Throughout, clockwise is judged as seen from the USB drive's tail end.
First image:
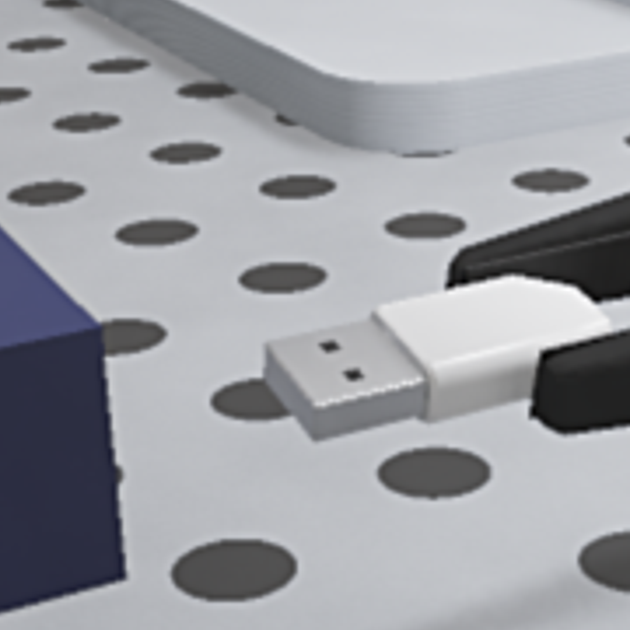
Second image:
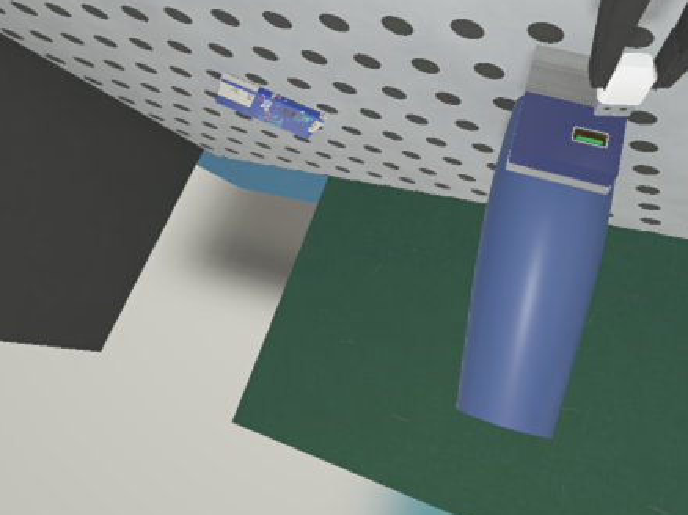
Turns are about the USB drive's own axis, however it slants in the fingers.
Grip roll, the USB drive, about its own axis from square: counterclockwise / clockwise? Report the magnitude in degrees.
Clockwise, 3°
